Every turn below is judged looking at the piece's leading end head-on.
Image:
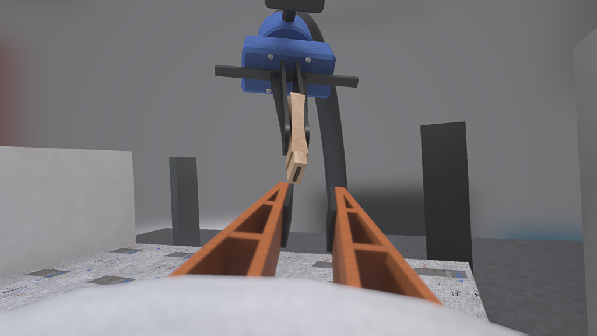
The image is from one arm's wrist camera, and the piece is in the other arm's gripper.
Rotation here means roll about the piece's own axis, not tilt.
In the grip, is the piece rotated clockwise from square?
yes

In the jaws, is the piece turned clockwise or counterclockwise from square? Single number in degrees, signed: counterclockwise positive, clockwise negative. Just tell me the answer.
-7
